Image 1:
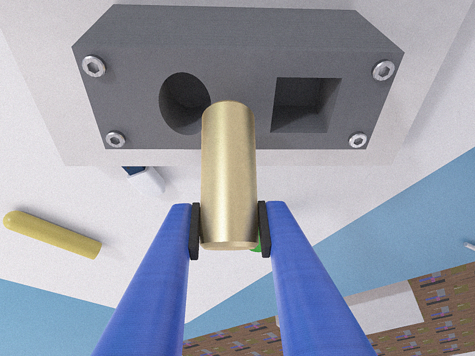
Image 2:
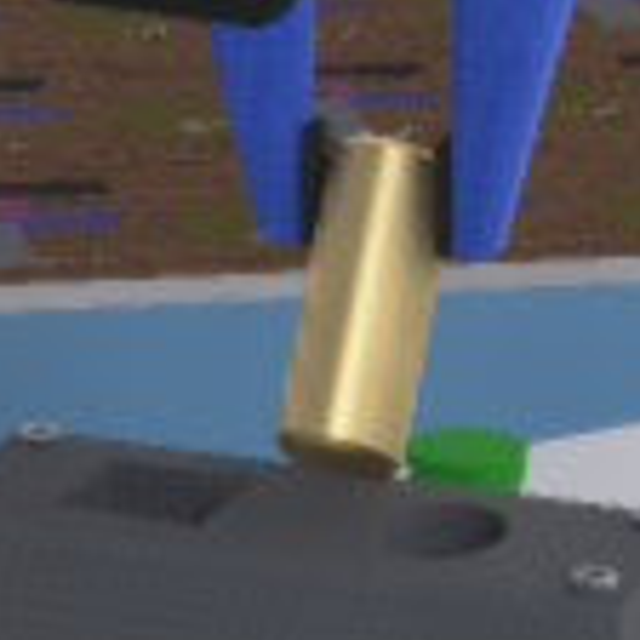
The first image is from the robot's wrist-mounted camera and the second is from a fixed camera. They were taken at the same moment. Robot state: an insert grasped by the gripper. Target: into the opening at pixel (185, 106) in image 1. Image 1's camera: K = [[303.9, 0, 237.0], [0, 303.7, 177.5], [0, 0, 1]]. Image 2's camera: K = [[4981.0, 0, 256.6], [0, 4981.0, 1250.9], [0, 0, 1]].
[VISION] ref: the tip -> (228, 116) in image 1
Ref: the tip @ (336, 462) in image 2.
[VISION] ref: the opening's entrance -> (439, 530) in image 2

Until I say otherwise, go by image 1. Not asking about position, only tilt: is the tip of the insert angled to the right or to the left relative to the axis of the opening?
Left
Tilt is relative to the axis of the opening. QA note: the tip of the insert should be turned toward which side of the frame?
Right
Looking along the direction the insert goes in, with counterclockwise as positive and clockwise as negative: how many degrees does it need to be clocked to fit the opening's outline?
-2°
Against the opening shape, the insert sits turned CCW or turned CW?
CCW
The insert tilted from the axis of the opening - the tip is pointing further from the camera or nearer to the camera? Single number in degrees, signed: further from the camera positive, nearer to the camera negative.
-31
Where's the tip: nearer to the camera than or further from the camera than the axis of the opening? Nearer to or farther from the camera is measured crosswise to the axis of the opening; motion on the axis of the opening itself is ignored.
Nearer
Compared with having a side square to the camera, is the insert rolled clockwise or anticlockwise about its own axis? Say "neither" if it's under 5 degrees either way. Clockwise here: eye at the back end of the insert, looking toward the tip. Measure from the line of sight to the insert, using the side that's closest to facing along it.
neither
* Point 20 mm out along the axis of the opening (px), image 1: (179, 140)
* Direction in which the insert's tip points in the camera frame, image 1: [-0.02, -0.96, 0.28]
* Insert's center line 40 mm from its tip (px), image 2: (392, 177)
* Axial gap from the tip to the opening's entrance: 7.9 mm
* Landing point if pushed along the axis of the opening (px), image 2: (335, 518)
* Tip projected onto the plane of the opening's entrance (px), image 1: (227, 104)
